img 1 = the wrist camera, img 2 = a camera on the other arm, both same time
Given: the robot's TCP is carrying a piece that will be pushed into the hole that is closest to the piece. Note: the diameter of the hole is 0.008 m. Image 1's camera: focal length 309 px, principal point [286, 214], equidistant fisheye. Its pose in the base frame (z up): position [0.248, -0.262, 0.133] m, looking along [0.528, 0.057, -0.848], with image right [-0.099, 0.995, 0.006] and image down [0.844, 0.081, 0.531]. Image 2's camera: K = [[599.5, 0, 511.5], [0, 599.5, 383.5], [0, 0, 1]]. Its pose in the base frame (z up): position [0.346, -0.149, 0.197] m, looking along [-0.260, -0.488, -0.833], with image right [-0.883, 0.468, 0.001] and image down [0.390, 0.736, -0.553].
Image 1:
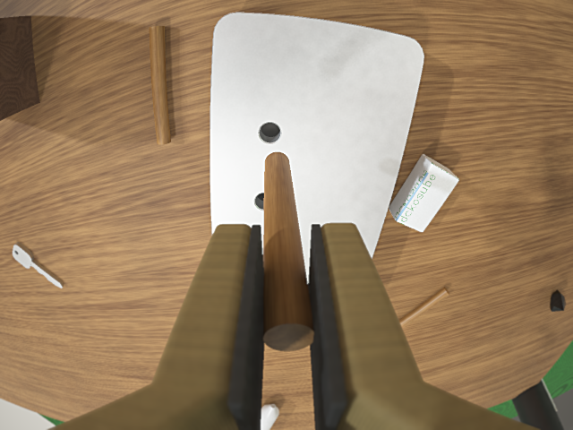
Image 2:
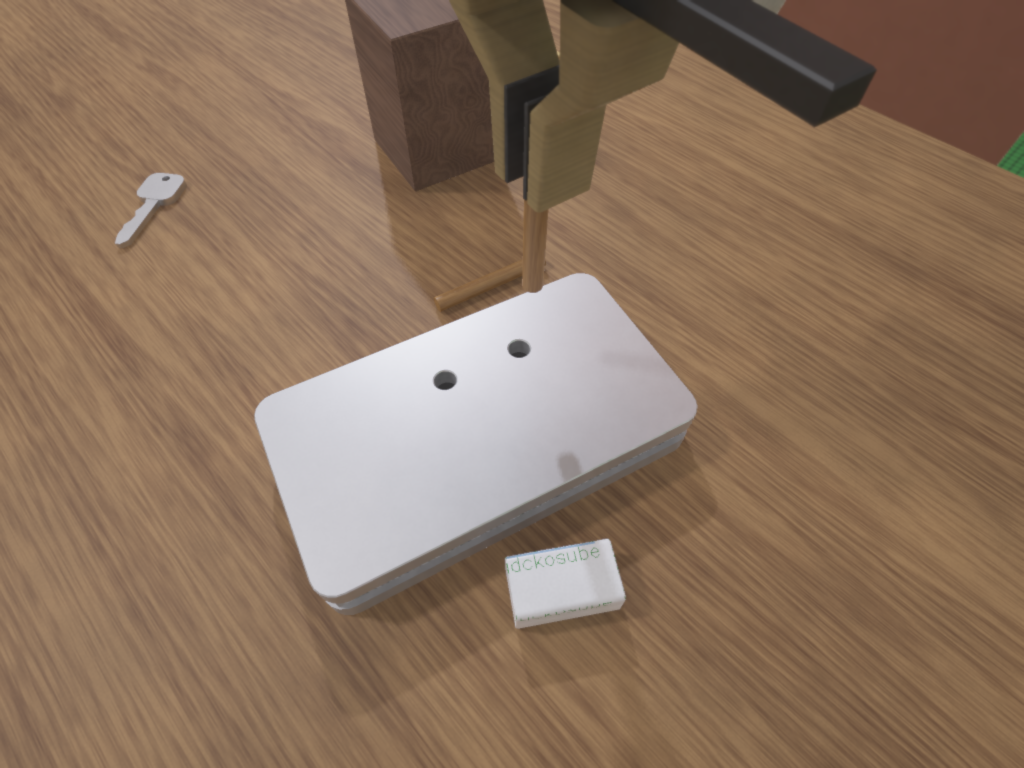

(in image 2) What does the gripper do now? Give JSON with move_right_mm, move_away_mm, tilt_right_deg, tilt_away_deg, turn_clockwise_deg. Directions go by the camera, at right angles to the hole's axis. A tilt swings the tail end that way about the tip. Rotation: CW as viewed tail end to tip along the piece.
{"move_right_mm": -3.9, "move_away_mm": 1.5, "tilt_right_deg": 0, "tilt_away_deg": 3, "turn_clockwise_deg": 0}
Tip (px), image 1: [277, 163]
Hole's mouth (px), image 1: [269, 133]
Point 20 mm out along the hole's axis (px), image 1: [267, 151]
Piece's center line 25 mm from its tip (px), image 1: [280, 216]
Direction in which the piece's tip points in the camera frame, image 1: [-0.05, -0.56, 0.83]
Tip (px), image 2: [532, 284]
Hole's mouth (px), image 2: [519, 348]
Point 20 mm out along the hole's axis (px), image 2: [519, 312]
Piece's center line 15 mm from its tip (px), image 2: [534, 251]
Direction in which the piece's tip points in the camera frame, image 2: [0.00, 0.50, 0.86]
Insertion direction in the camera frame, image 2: [0.00, 0.55, 0.83]
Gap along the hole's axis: 35 mm
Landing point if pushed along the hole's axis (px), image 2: [529, 351]
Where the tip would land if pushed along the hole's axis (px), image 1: [279, 127]
